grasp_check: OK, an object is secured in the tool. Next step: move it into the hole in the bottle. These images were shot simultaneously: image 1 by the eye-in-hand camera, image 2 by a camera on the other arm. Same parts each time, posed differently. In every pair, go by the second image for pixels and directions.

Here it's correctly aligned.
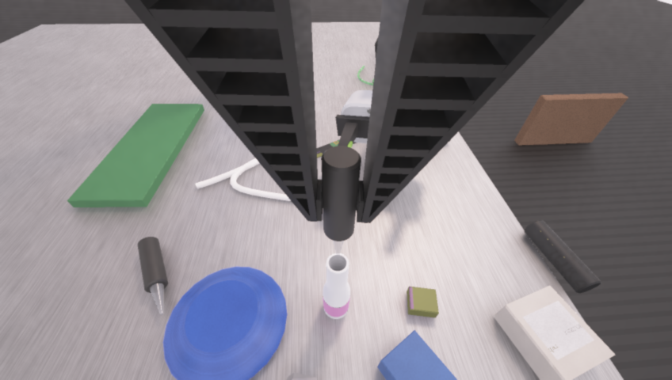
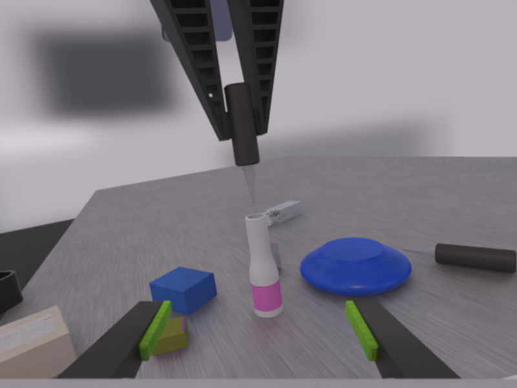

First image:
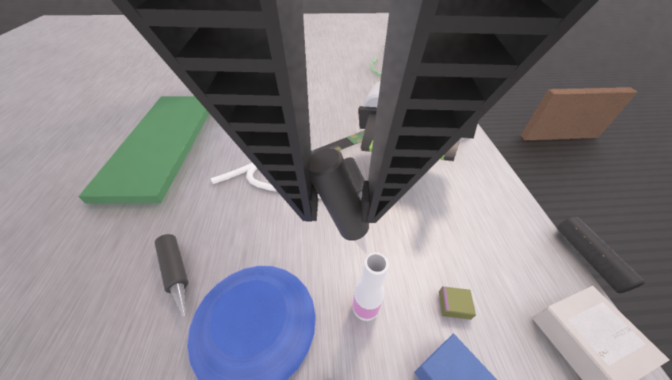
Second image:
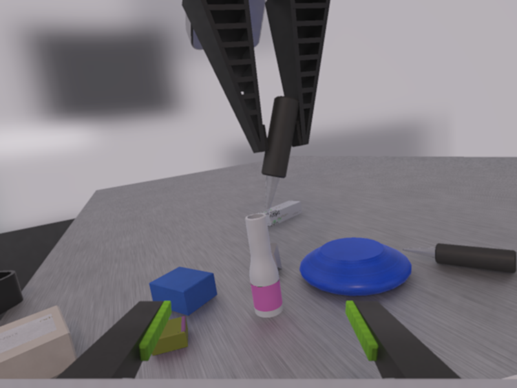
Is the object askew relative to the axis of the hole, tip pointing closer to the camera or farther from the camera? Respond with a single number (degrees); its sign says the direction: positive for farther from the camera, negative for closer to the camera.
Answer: -6

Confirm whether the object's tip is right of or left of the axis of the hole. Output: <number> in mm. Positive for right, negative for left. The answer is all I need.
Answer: 6.5
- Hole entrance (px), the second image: (255, 216)
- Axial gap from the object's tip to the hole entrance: 1.1 mm

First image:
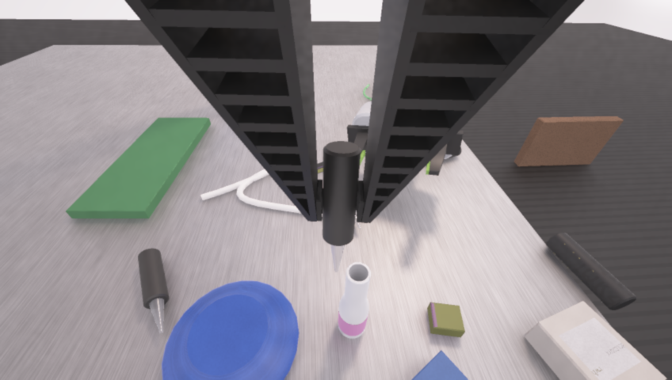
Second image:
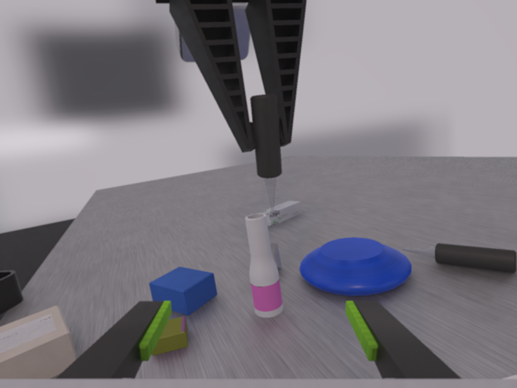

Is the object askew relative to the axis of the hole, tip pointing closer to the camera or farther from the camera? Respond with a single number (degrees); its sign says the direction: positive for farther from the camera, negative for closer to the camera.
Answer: 10

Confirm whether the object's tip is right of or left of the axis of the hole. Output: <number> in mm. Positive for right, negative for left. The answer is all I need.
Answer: 10.6
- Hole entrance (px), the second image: (255, 216)
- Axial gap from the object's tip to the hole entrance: 1.3 mm

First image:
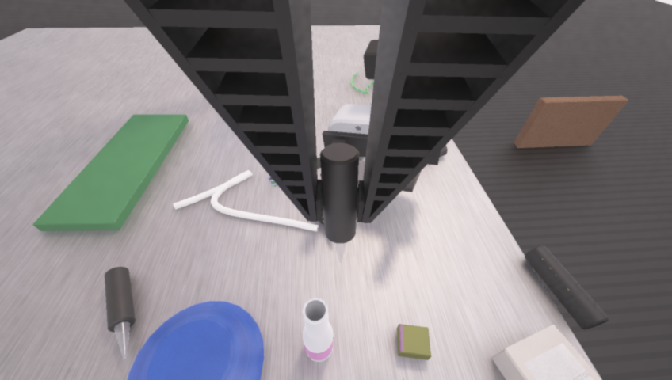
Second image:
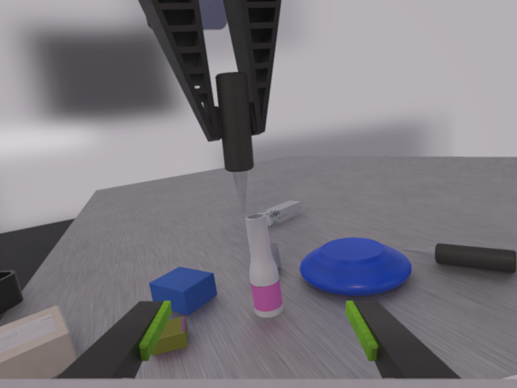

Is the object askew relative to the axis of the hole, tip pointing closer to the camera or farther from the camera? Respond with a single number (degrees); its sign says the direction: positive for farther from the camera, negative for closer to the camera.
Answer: 6

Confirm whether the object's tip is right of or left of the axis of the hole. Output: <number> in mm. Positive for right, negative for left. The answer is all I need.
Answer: -6.2
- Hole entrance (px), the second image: (255, 216)
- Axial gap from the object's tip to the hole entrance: 9.2 mm

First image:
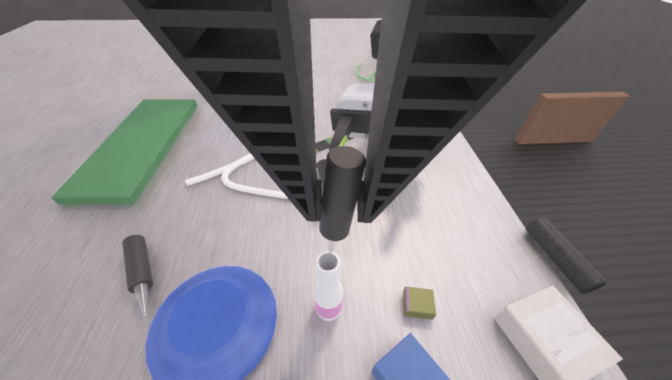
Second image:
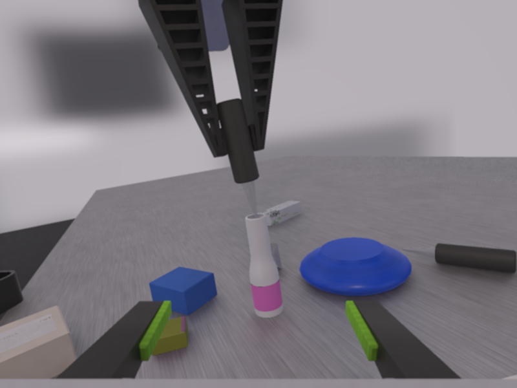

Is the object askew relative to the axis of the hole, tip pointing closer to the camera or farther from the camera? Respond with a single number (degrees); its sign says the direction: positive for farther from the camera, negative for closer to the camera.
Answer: 2

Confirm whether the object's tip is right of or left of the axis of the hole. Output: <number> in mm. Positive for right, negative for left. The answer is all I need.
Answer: 0.3
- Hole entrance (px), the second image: (255, 216)
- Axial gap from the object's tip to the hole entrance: 0.2 mm

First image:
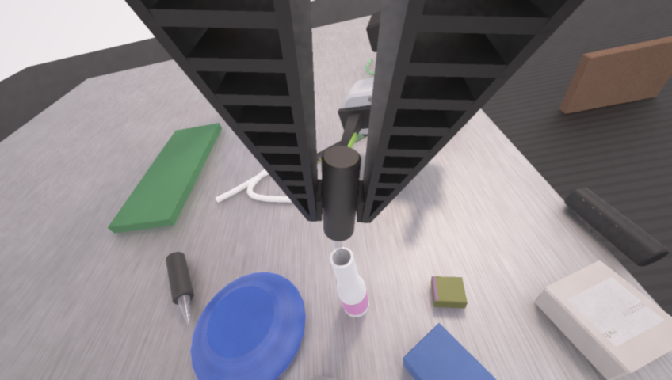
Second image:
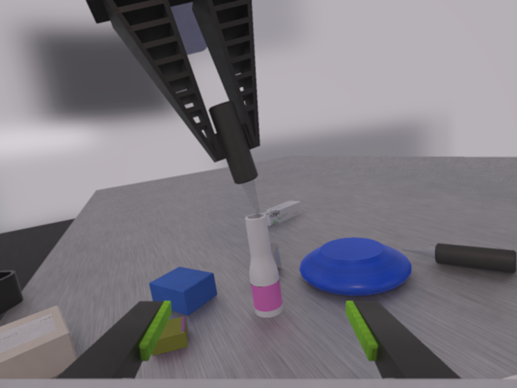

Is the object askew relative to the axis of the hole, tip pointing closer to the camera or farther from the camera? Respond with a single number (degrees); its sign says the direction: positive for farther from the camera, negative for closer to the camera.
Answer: 3

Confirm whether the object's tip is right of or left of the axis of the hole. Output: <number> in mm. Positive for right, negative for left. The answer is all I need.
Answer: 2.2
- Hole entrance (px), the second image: (255, 216)
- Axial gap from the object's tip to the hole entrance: 0.3 mm
